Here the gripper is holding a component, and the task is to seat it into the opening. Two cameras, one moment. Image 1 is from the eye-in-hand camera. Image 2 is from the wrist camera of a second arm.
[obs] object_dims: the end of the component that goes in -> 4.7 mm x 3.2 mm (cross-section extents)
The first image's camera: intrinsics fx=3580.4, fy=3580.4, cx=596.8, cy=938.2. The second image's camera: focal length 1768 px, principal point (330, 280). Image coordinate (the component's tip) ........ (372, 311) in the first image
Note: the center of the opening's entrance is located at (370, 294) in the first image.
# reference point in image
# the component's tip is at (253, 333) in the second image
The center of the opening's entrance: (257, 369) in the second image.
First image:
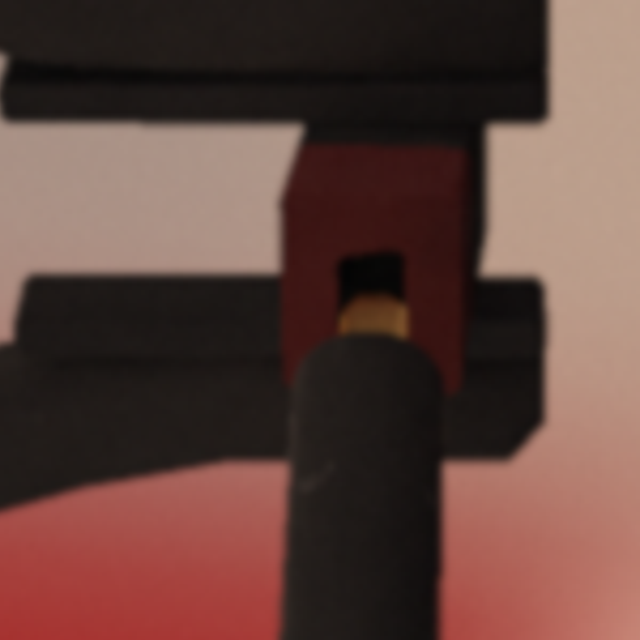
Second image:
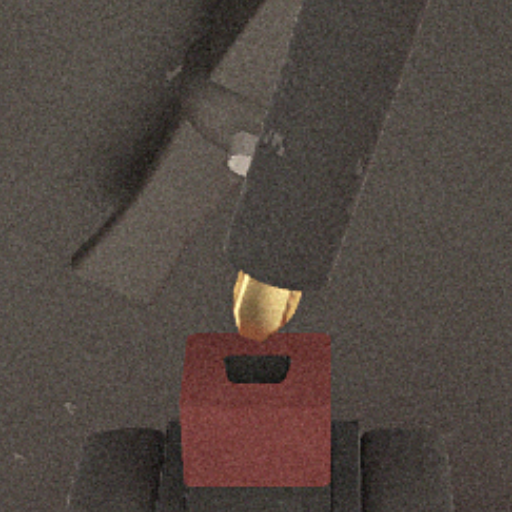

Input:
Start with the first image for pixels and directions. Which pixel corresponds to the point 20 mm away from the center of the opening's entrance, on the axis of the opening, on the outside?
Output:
(331, 452)
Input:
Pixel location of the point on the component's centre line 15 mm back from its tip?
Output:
(364, 510)
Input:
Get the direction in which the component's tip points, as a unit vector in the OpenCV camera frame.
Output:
[-0.02, -0.76, 0.65]
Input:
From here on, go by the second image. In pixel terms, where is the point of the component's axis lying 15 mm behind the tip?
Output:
(313, 155)
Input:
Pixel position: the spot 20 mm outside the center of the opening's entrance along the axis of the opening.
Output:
(250, 127)
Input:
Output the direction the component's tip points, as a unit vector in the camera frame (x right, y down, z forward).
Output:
[-0.30, 0.83, 0.46]
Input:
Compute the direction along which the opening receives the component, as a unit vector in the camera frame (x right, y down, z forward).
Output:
[0.00, 0.84, 0.54]
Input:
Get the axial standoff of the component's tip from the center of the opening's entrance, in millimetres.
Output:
3
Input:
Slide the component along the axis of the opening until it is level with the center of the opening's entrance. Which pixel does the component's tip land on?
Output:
(254, 366)
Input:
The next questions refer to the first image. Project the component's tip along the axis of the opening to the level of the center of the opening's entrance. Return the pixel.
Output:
(377, 290)
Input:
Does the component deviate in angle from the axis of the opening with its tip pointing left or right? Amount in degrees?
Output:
7° left
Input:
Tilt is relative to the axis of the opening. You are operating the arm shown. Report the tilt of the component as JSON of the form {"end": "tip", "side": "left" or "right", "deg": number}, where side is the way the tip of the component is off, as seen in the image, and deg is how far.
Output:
{"end": "tip", "side": "left", "deg": 7}
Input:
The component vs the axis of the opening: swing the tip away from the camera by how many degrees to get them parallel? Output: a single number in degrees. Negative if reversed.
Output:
16
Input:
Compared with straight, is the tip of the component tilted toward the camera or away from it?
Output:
The tip is tilted 16° toward the camera.
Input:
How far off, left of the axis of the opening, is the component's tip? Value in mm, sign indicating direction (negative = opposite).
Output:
0
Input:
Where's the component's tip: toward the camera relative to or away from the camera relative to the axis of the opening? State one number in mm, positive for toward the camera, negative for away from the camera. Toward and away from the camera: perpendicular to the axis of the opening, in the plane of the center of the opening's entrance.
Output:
0
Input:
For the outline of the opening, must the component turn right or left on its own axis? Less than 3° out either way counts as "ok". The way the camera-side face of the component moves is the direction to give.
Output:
left
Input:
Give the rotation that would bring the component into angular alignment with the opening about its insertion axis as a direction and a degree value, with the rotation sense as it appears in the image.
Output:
anticlockwise 9 deg
